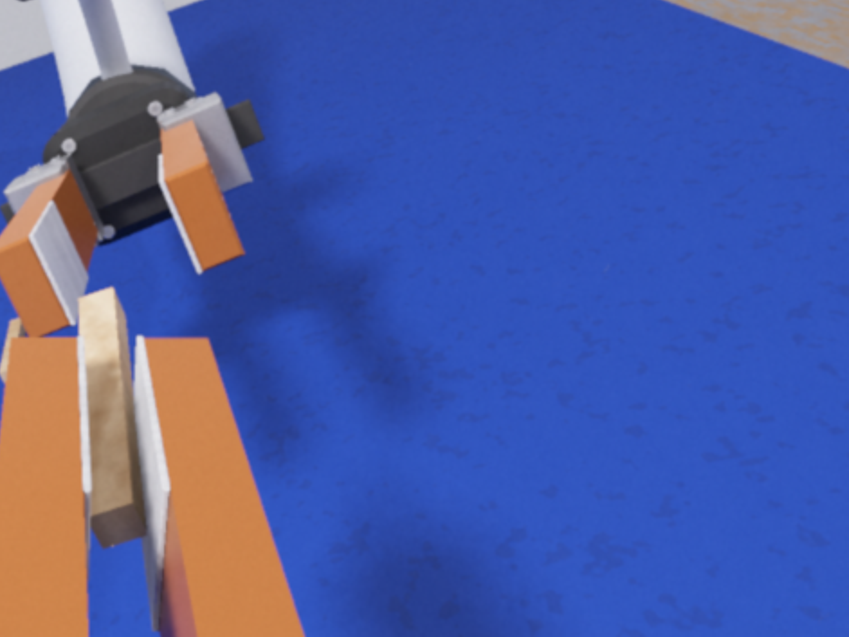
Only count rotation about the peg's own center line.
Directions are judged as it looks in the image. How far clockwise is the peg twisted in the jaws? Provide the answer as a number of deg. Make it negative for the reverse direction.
-23
